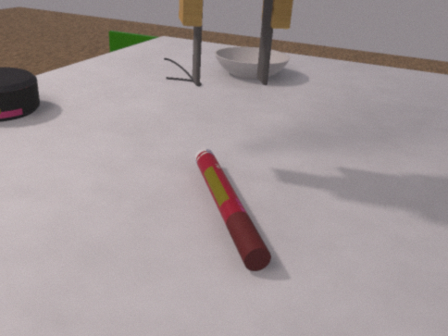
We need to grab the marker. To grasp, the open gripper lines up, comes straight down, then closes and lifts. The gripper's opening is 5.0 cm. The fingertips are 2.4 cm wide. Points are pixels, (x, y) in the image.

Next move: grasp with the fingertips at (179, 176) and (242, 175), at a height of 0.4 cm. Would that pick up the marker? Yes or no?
Yes
